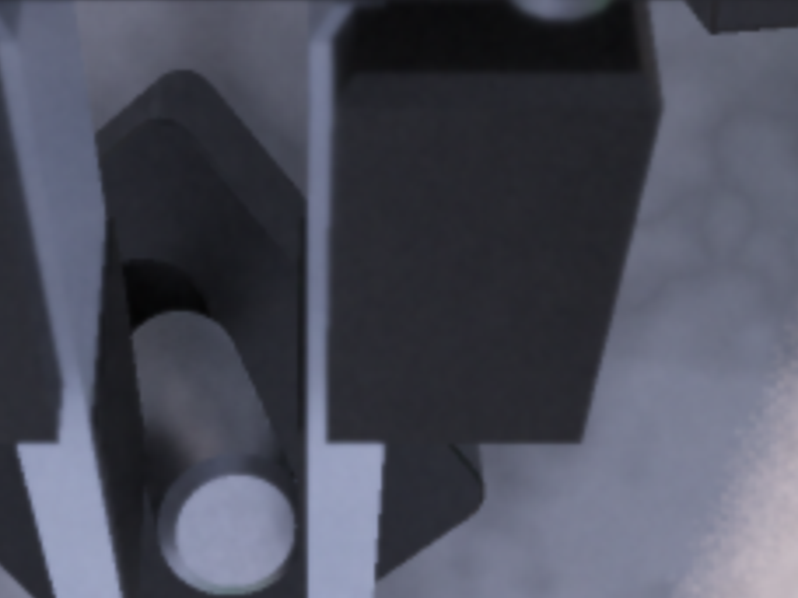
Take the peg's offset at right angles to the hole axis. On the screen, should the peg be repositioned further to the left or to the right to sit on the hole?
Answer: It should be repositioned further to the left.

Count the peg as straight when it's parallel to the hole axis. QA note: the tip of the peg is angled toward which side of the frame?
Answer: Left

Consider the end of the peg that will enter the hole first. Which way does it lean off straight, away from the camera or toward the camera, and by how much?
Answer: Away from the camera, 9°

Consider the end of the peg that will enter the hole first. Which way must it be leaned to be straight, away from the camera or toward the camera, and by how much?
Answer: Toward the camera, 9°

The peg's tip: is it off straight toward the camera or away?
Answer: Away, by 9°.
